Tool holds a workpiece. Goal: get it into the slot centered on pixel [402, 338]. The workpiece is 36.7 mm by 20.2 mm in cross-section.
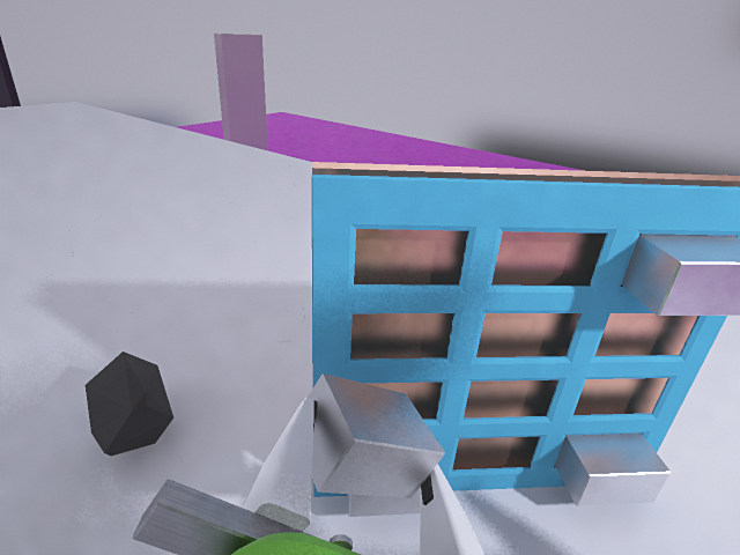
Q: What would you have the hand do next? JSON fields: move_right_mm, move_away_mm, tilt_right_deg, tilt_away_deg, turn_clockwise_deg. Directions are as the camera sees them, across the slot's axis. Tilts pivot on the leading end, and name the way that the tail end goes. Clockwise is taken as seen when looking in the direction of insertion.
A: {"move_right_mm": 21.7, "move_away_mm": -9.5, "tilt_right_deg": -17, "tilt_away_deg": -4, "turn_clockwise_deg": -31}
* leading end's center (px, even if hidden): (351, 405)
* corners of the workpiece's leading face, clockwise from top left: (322, 373), (403, 393), (375, 432), (294, 418)
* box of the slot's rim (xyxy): [350, 314, 455, 362]
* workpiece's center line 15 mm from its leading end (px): (368, 437)
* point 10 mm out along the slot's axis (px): (406, 355)
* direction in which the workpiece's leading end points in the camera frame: [-0.39, -0.47, 0.79]

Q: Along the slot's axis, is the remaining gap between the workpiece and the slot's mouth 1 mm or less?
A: no
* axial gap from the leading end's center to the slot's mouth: 20.1 mm
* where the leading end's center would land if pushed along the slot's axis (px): (348, 367)
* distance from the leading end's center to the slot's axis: 23.7 mm
